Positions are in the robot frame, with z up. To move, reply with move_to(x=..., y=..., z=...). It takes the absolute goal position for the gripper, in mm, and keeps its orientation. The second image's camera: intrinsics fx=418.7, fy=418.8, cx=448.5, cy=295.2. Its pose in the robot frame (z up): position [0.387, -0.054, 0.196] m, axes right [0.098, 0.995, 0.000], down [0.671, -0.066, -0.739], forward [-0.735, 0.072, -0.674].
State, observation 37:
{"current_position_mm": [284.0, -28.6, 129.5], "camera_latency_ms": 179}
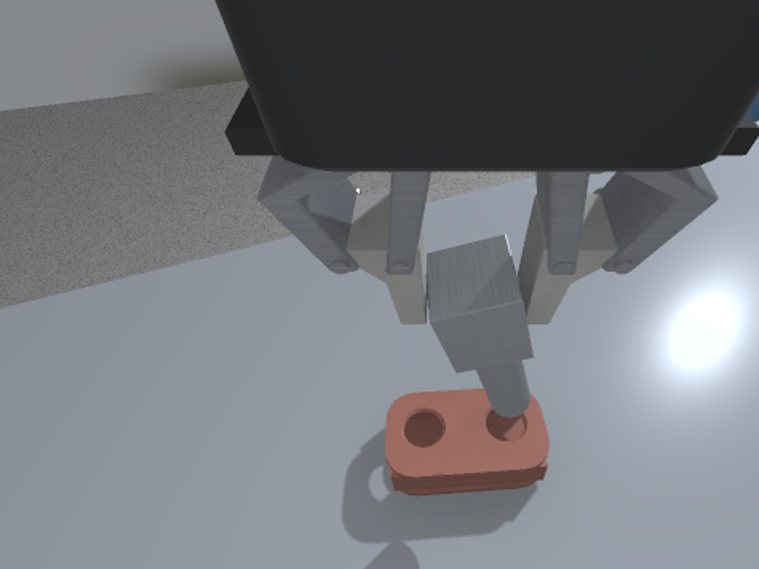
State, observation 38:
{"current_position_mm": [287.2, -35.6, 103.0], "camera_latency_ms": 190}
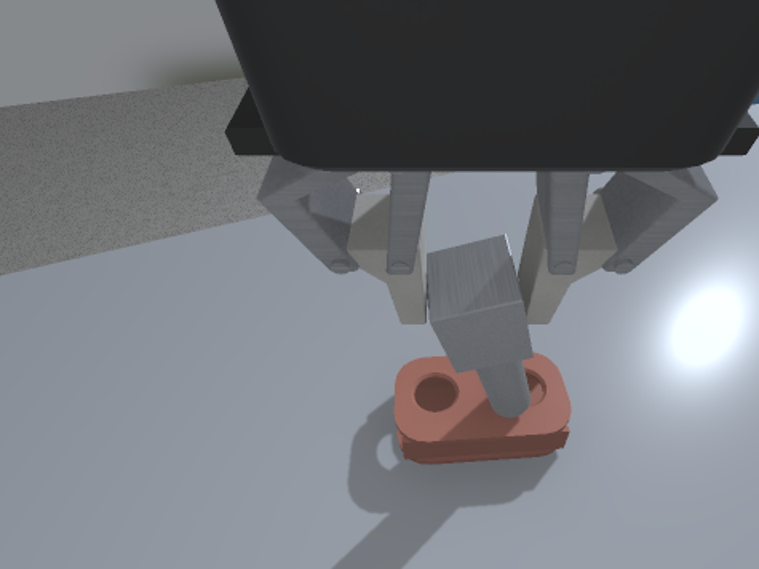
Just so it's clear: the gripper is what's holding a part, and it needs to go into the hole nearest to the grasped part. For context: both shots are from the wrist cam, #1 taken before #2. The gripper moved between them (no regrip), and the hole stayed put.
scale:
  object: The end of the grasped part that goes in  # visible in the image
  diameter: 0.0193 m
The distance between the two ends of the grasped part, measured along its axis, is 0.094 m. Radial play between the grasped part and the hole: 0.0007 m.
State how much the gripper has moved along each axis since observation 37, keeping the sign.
[3.2, -7.0, -26.5]

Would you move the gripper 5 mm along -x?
move_to(x=282.2, y=-35.6, z=103.0)
